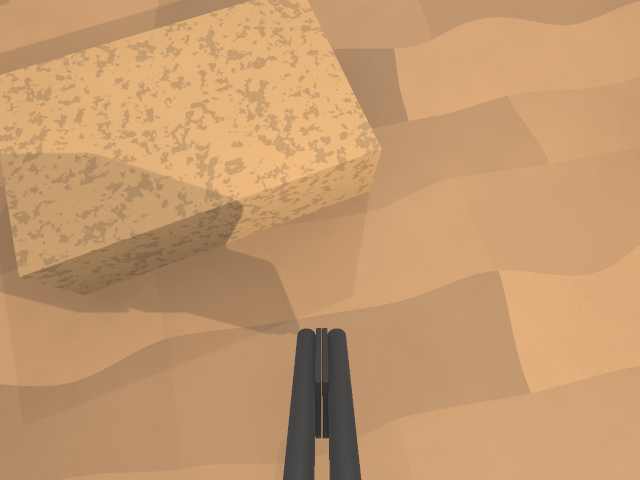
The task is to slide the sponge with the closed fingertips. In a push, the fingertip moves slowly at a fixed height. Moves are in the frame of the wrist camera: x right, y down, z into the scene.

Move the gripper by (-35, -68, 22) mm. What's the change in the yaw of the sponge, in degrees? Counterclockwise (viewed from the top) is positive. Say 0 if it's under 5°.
15

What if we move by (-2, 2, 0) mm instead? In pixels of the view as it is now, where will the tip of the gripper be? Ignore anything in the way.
(315, 361)
